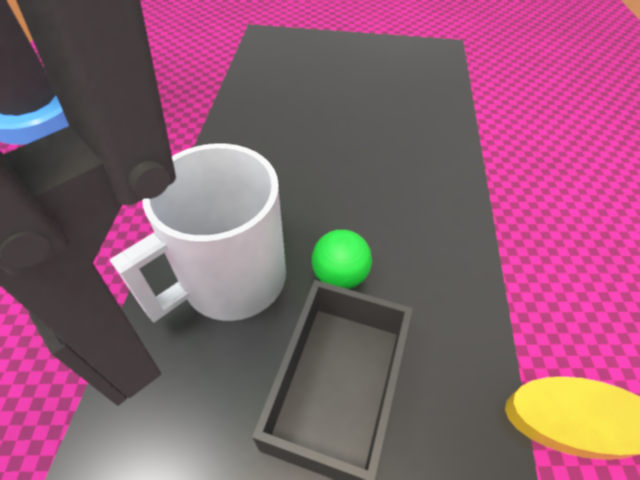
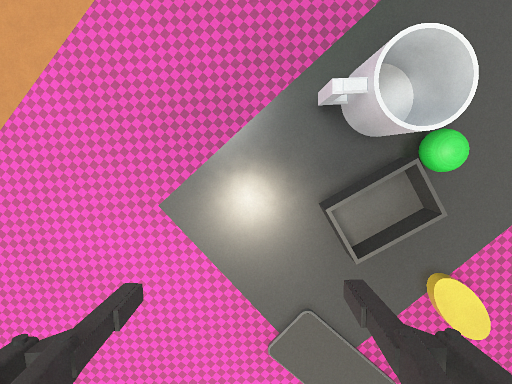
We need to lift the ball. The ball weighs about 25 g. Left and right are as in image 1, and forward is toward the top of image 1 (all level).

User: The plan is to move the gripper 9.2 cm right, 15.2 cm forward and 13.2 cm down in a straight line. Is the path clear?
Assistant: Yes.
